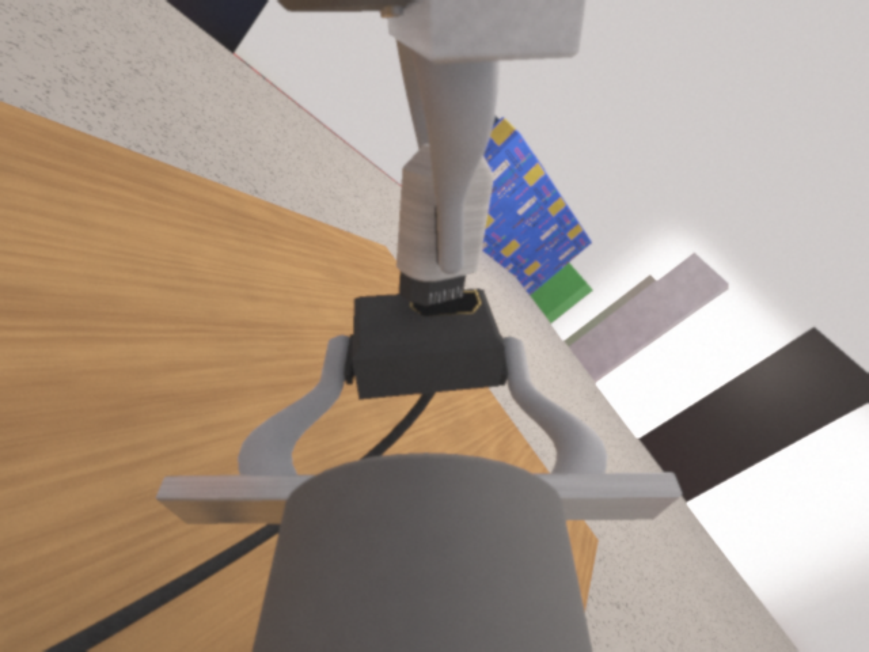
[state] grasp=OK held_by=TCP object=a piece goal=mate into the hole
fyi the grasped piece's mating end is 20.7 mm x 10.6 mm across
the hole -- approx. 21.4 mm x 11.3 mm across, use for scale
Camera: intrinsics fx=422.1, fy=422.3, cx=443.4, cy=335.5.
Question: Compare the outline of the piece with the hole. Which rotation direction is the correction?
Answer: Clockwise
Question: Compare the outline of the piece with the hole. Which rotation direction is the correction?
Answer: Clockwise
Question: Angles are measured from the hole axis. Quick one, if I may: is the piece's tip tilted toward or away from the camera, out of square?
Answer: Toward
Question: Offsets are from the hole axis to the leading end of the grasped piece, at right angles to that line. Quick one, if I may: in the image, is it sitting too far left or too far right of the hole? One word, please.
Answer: left
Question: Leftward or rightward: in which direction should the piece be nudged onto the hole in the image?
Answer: Rightward
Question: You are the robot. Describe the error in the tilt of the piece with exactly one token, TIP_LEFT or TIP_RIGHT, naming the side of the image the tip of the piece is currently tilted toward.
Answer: TIP_LEFT
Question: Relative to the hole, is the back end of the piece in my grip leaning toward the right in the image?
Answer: Yes
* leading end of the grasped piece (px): (434, 294)
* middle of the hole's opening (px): (445, 303)
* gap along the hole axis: 2.4 mm
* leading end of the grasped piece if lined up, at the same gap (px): (445, 297)
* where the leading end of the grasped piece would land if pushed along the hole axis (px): (434, 300)
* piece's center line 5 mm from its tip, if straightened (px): (435, 281)
